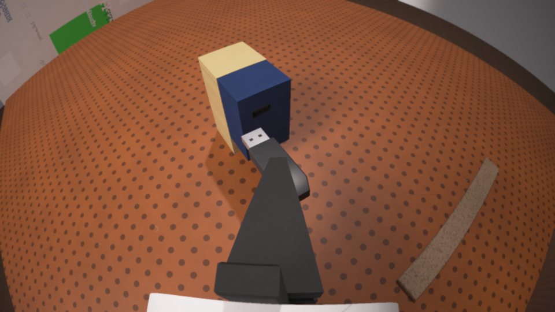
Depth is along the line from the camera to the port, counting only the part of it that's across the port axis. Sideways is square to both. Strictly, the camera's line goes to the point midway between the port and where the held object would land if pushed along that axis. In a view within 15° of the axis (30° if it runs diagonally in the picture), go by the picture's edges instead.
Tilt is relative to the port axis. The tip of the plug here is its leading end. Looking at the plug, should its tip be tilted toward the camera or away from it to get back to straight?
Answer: toward
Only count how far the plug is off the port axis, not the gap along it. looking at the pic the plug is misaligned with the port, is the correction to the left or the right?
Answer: to the right
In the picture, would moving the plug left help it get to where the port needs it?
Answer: No
